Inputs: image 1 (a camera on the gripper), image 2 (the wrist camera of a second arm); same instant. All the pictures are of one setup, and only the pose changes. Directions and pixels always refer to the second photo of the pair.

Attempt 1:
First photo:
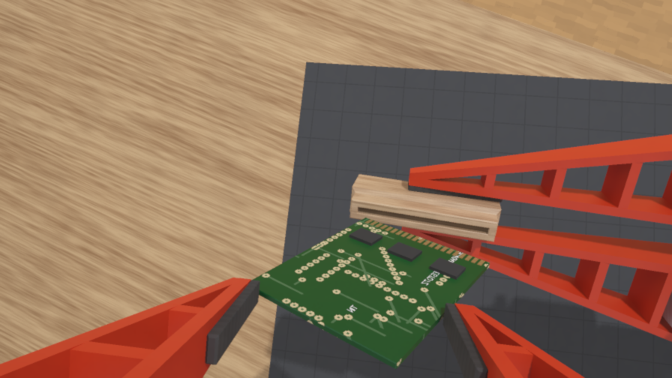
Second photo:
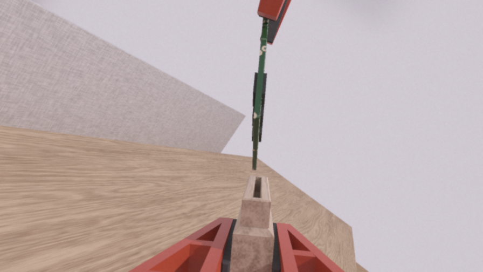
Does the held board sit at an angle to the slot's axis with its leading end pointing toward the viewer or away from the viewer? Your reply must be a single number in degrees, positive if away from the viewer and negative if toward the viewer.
-24
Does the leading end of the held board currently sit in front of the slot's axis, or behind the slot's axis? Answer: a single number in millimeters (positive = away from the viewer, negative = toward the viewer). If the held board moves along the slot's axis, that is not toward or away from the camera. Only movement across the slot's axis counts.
-1
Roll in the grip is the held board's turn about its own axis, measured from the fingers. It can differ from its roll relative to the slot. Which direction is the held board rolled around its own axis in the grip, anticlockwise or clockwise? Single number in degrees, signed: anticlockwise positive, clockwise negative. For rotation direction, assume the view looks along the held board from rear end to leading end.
0
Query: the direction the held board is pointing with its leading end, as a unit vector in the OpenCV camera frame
[-0.10, 0.91, -0.39]

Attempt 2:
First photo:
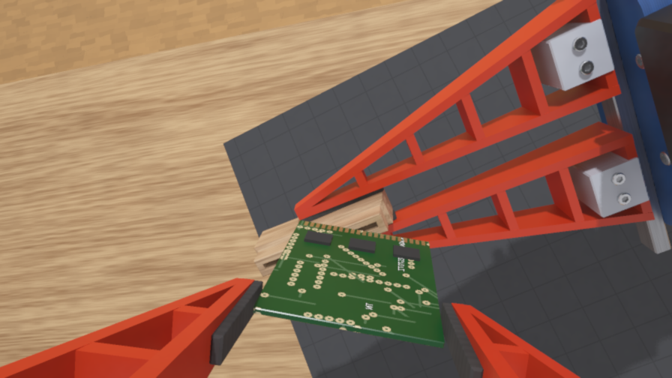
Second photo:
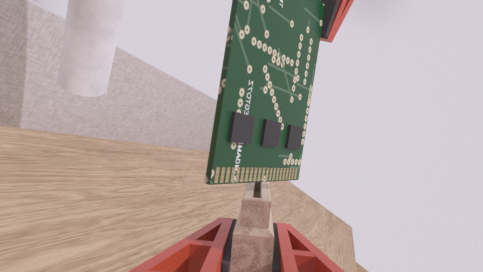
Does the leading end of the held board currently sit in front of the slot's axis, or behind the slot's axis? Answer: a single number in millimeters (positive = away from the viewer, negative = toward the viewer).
-18
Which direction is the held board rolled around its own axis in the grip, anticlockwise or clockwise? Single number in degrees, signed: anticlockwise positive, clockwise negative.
-3
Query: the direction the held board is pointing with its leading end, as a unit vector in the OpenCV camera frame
[-0.15, 0.99, 0.01]

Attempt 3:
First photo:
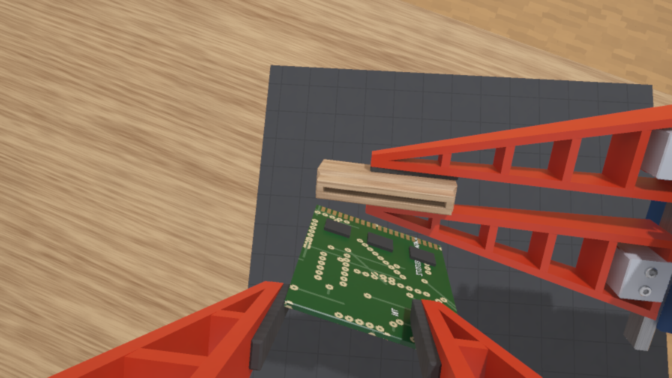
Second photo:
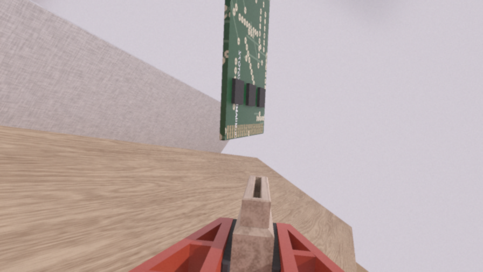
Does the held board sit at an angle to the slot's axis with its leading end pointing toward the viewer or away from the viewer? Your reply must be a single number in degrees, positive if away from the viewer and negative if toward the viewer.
+3
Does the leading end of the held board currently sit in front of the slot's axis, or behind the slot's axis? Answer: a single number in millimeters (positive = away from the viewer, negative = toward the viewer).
+1
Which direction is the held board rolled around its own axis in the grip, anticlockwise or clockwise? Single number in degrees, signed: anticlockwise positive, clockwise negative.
-13
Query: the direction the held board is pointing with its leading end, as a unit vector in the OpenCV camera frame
[-0.04, 1.00, 0.06]

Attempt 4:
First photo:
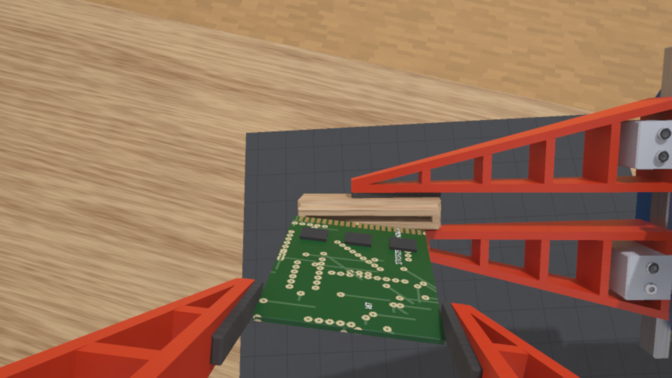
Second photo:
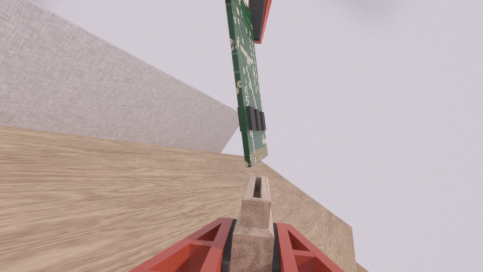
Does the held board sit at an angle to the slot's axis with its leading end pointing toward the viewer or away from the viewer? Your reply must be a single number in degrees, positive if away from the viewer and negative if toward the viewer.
0
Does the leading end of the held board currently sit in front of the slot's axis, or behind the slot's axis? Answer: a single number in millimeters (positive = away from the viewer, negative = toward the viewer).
+3
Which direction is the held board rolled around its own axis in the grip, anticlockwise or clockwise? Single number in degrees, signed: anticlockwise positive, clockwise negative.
0
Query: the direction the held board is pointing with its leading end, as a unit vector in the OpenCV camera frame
[0.12, 0.99, -0.01]
